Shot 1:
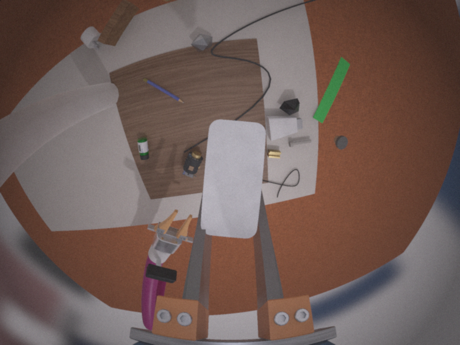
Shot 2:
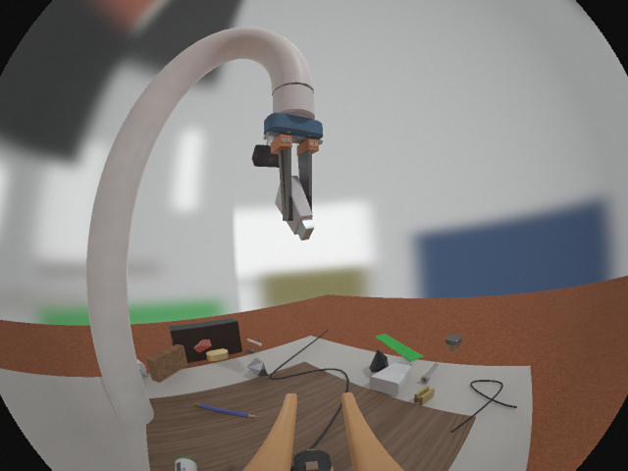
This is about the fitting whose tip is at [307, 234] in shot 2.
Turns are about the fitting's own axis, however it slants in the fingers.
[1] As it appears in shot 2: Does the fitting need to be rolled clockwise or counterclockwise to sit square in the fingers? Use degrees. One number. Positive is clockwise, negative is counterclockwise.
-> 5
